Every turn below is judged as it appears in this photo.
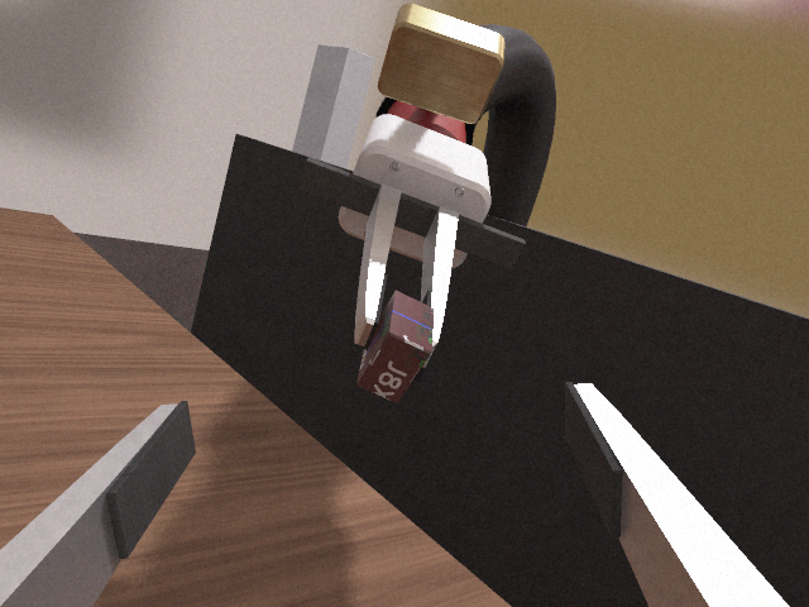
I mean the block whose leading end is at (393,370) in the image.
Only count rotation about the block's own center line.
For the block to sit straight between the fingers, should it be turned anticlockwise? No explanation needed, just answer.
yes
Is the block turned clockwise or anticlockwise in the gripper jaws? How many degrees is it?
clockwise, 7 degrees
